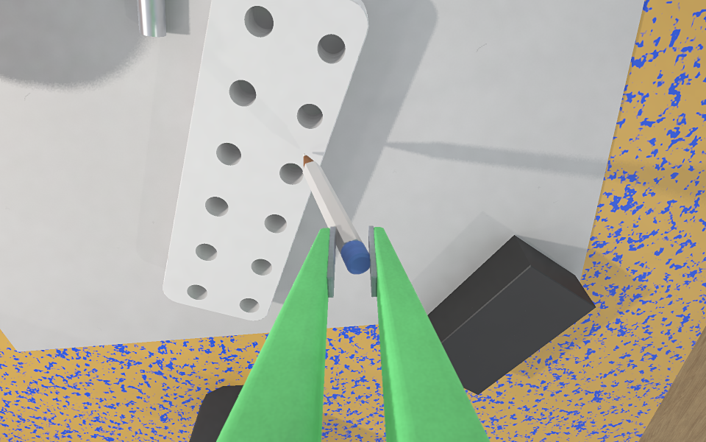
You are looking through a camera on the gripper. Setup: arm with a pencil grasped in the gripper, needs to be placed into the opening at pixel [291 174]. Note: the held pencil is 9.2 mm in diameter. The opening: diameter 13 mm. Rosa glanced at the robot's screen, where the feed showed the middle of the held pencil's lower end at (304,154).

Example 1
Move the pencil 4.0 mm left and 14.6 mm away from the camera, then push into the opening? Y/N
No. Tilt the pencil's back end 15.8° left and 4.9° away from the camera, pivoting on its leading end. Then make that move, and push it straight in.
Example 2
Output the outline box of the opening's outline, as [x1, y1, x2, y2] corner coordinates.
[279, 163, 303, 184]
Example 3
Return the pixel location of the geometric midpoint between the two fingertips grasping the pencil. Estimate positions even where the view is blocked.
(352,235)
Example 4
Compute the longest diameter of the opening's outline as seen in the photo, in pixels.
24 px
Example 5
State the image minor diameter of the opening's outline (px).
21 px
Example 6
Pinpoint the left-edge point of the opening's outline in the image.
(279,171)
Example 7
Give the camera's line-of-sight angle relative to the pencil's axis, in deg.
25.7°
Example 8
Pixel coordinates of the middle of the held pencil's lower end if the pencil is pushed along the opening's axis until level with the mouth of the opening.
(304,151)
